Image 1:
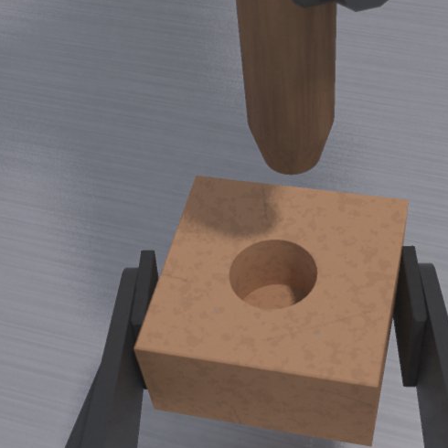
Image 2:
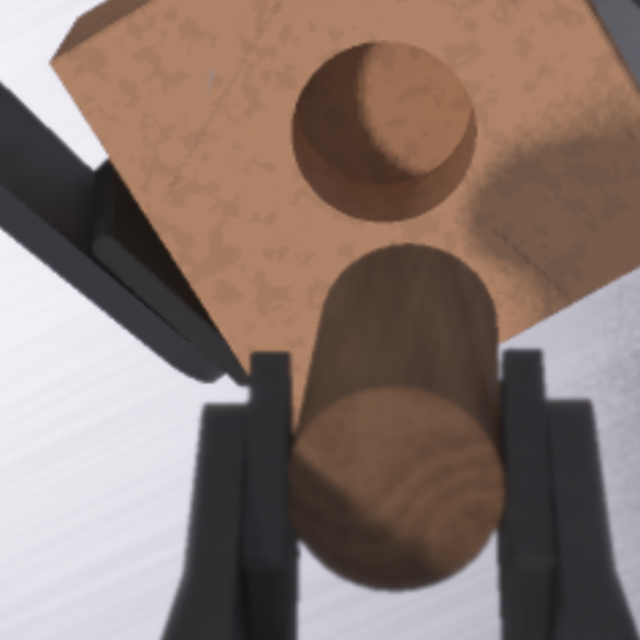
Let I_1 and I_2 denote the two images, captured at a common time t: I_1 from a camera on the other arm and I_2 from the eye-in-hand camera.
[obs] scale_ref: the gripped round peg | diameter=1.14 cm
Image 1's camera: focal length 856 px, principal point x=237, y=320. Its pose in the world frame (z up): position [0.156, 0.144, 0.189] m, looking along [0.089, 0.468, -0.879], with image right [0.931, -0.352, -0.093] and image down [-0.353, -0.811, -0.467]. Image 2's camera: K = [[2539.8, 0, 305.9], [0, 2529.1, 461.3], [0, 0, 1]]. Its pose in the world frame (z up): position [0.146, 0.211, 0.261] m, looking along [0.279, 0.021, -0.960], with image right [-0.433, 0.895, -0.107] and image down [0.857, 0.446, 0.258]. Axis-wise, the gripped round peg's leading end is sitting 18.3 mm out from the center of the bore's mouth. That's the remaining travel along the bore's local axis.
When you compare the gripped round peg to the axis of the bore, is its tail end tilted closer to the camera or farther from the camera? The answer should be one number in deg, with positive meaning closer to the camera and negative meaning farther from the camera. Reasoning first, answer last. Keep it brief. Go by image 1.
If it were straight, the gripped round peg would be seen about 46° from end-on
It's seen about 43° from end-on
Its tail end leans 46 - 43 = 3° closer to the camera, so its tip points farther from the camera
So: 3
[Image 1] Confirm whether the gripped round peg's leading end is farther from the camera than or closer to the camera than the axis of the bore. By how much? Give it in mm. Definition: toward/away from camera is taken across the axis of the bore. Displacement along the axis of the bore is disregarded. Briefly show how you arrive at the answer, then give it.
Image 1: tip at x=292, y=153, bore at x=273, y=273
Image 2: tip at x=411, y=302, bore at x=384, y=133
Let g be the gap along the axis, d the offset away from image 1's camera, and s the offset to the right in image 1
s ≈ 3.8 mm
In image 1 it looks 16.3 mm out along the axis: 0.62 g + 0.79 d - 0.02 s = 16.3
In image 2 it looks 1.9 mm across the axis (right is positive): 0.71 d - 0.71 s = 1.9
Solving: g = 18.2 mm, d = 6.5 mm
So: 6.5 mm farther
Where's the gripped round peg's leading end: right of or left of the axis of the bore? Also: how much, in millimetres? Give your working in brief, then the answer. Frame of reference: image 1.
Tip at x=292, y=153, bore at x=273, y=273
Gap along the axis ≈ 18.3 mm
Pushed straight in, it lands at x=295, y=239
Its miss has a component of 24.8 px right
Scale that way ≈ 6.54 px/mm
Offset = 24.8 / 6.54 = 3.8 mm
So: 3.8 mm right
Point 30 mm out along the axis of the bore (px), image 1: x=260, y=123
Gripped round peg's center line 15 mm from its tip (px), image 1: x=288, y=67
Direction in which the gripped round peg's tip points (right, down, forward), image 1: [0.08, 0.53, 0.84]
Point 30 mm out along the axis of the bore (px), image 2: x=383, y=244
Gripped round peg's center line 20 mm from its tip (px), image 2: x=403, y=390
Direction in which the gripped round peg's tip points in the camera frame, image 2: [0.06, -0.32, 0.95]
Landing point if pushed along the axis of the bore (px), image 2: x=409, y=229
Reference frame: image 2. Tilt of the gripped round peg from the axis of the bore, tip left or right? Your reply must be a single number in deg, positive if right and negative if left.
2
